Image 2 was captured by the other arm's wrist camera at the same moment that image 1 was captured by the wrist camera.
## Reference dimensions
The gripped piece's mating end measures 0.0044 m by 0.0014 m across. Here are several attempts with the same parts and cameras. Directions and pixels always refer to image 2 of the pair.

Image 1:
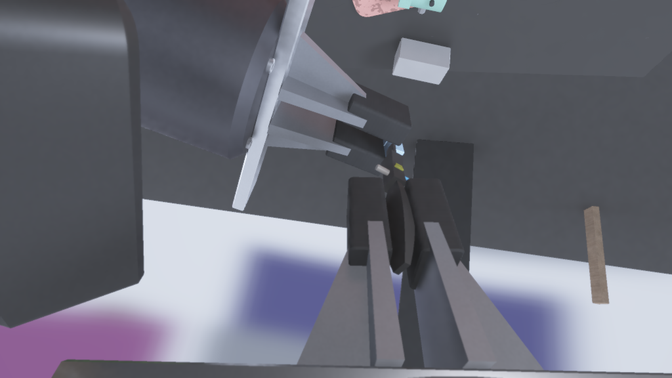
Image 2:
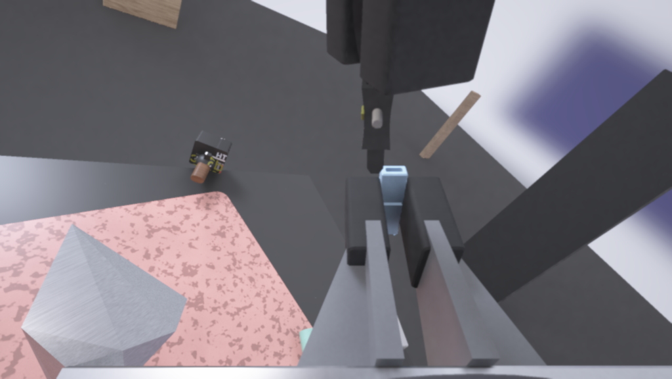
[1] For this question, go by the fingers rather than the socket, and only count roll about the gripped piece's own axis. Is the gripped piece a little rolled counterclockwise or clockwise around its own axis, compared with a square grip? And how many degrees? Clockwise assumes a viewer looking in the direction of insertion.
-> clockwise, 28°
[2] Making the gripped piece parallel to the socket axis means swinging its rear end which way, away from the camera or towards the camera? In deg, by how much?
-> away, 6°

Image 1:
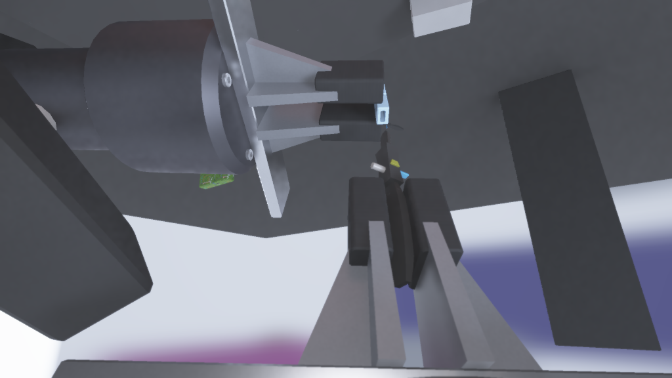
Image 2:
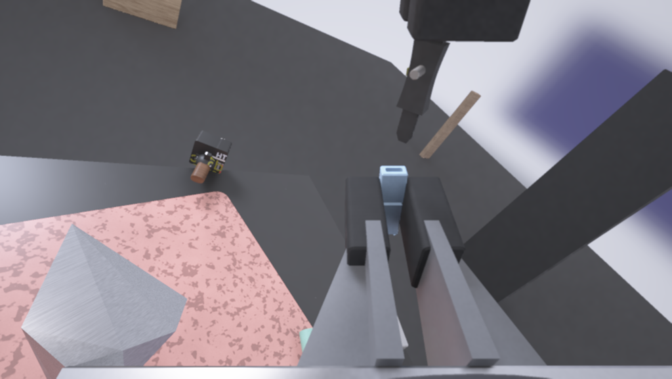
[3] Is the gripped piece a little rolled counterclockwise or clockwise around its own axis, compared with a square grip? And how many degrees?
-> clockwise, 28°

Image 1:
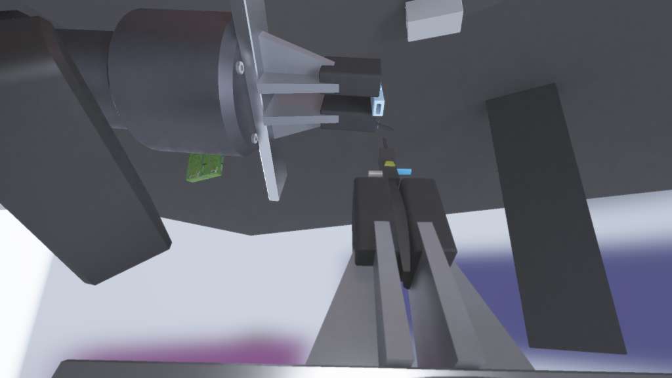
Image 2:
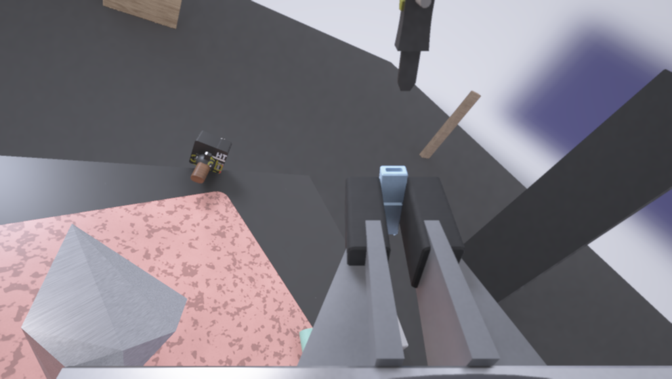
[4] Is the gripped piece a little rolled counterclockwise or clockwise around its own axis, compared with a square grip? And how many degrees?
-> 0°
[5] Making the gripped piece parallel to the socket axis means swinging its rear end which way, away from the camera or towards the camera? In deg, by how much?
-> 0°
